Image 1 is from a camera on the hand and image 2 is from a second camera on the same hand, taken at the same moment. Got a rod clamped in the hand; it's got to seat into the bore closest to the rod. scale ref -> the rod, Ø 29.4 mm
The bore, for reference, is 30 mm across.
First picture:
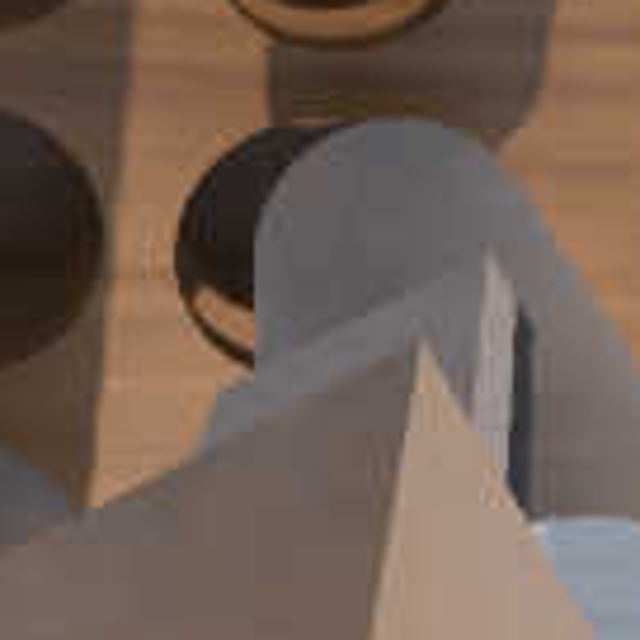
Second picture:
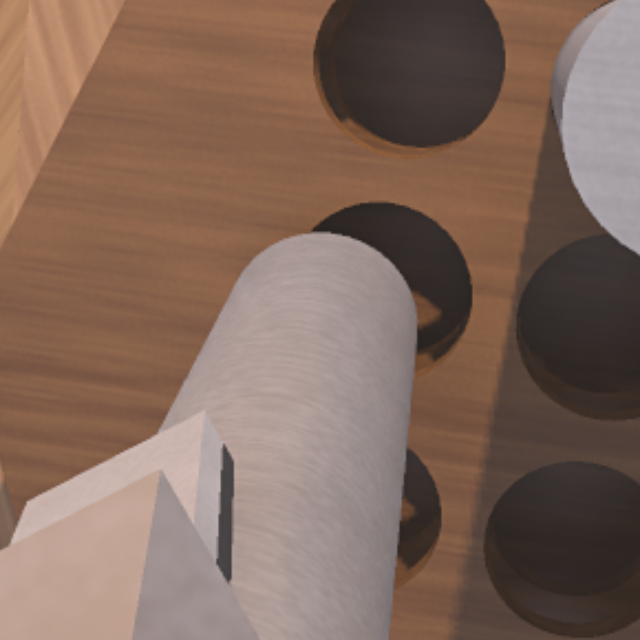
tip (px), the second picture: (321, 324)
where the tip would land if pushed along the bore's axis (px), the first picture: (383, 221)
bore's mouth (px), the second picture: (378, 294)
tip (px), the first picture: (397, 259)
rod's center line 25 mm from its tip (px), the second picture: (304, 383)
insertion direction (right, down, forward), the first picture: [-0.22, -0.27, 0.94]
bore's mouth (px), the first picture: (315, 252)
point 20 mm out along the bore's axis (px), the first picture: (334, 323)
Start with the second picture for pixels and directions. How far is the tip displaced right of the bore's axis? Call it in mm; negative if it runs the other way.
-7.5
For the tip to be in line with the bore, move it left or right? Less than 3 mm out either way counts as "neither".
right
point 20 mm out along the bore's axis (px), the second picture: (363, 318)
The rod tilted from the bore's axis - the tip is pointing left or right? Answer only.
left
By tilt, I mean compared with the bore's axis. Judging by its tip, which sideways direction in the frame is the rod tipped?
Left
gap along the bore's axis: 11.6 mm
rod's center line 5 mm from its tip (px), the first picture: (401, 270)
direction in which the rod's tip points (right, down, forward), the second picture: [0.13, -0.30, 0.95]
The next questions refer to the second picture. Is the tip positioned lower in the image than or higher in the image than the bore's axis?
lower
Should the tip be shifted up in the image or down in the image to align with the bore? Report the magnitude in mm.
2.9 mm up
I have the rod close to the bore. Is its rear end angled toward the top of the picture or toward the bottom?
Bottom
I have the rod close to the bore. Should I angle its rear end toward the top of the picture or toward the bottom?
Top
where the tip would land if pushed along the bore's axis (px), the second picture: (332, 310)
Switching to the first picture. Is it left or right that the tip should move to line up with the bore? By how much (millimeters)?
8.0 mm left
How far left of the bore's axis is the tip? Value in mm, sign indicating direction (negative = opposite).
-8.0
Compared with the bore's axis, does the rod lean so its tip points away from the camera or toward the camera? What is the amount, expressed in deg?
8 degrees away
